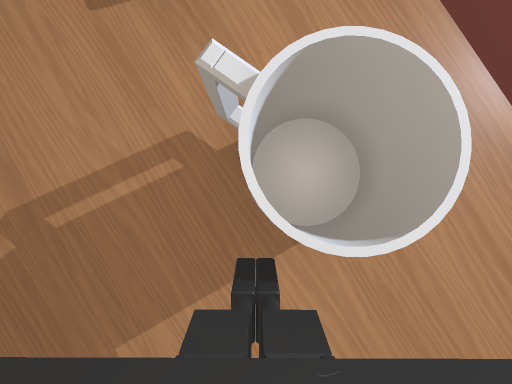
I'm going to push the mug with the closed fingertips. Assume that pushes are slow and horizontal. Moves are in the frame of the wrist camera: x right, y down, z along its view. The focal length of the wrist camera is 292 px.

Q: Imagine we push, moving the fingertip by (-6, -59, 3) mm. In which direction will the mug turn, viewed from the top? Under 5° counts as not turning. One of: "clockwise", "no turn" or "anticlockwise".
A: clockwise
